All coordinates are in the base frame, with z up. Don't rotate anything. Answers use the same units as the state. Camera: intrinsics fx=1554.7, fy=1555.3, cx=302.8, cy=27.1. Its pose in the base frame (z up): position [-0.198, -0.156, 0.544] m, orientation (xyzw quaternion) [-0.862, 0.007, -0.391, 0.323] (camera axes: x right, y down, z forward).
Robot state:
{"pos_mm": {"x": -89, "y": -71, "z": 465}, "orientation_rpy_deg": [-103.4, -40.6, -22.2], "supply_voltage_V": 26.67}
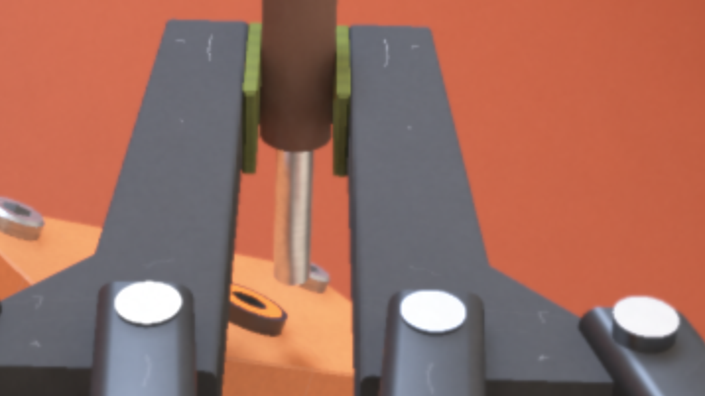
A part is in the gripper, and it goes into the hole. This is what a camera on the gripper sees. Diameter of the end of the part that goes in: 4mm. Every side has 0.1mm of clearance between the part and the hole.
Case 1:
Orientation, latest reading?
[-103.4, -40.6, -22.2]
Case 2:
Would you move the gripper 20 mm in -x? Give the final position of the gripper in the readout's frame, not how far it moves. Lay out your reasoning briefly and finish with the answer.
Now at {"x": -89, "y": -71, "z": 465}
Move by {"x": -20, "y": 0, "z": 0}
x: -89 - 20 = -109
y: -71 + 0 = -71
z: 465 + 0 = 465
Answer: {"x": -109, "y": -71, "z": 465}
